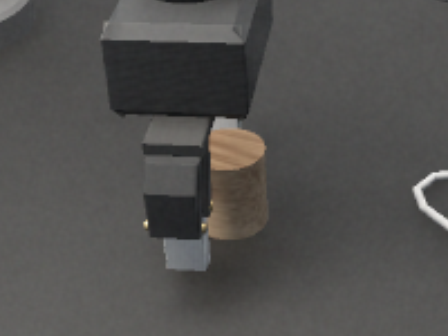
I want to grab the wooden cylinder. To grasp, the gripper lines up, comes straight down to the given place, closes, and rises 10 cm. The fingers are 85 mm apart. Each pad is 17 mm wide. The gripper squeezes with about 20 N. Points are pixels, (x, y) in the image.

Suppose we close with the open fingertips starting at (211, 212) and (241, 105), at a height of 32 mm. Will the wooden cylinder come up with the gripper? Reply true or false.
true
